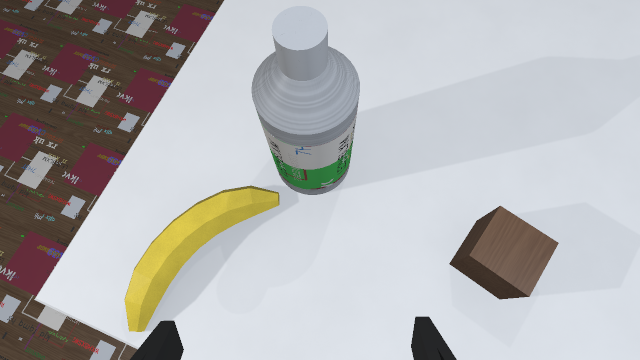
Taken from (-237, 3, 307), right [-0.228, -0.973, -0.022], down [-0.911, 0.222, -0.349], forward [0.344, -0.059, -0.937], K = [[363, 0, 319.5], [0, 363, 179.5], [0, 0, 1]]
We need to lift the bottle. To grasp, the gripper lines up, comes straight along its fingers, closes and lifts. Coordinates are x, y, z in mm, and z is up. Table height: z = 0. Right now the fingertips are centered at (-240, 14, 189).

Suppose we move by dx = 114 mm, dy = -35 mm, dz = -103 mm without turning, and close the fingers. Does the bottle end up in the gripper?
No.

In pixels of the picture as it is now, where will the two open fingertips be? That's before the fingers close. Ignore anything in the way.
(272, 137) and (375, 134)

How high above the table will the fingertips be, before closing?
87 mm

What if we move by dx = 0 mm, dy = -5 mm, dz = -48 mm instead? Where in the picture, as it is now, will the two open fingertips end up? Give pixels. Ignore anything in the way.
(233, 326) and (398, 324)

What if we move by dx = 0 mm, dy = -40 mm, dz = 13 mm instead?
(305, 302) and (563, 297)

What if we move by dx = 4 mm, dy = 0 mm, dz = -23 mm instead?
(202, 319) and (395, 316)

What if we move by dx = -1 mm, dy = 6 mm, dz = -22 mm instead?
(185, 338) and (383, 335)
